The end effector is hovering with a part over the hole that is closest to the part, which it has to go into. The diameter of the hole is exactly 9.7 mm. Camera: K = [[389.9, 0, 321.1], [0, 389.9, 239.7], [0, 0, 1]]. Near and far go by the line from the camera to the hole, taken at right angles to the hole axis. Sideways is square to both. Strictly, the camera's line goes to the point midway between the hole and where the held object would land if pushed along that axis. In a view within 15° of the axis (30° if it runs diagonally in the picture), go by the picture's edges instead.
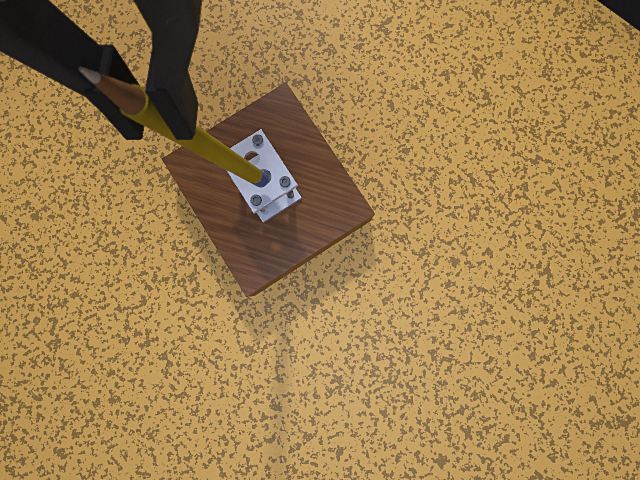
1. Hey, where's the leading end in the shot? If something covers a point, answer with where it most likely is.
(261, 180)
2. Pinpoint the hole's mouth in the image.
(263, 176)
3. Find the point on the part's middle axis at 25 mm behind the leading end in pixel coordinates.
(247, 171)
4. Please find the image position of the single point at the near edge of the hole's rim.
(267, 183)
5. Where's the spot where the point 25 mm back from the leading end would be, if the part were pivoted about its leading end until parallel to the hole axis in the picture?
(253, 166)
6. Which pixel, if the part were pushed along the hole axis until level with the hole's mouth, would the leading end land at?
(263, 184)
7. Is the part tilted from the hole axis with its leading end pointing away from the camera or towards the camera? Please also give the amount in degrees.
1.1° away
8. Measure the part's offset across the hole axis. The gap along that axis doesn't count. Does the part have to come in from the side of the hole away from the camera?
No
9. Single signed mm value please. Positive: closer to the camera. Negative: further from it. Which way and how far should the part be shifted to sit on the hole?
-3.9
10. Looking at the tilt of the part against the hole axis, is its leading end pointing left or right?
right
